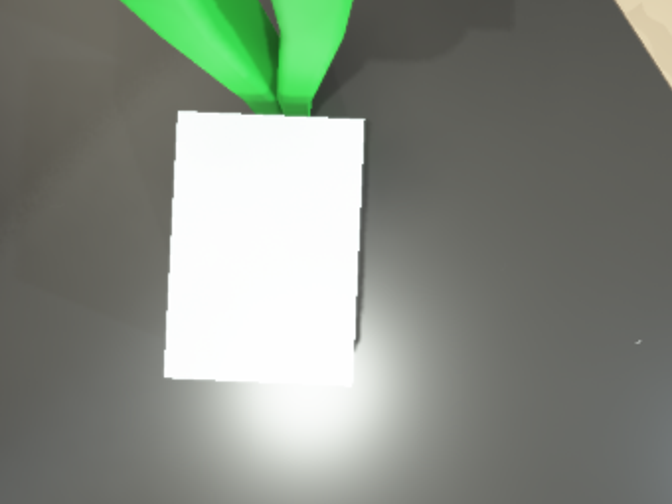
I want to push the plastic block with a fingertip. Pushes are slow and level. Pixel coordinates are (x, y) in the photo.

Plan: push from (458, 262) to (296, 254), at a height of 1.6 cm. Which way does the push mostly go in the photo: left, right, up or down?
left

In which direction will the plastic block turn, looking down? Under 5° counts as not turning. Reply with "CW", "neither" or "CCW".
neither
